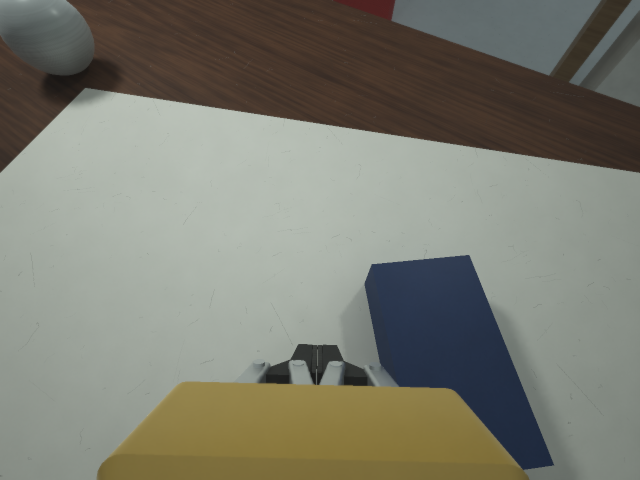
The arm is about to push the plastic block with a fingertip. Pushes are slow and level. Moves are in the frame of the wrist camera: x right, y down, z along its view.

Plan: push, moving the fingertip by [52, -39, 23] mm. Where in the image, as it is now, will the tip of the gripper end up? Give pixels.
[411, 280]

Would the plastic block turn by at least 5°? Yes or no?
Yes

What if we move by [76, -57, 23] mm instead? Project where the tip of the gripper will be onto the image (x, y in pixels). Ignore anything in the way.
[455, 246]

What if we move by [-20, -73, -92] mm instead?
[195, 167]

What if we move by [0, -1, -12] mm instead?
[316, 377]

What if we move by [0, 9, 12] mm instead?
[317, 375]

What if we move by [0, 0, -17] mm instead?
[316, 384]
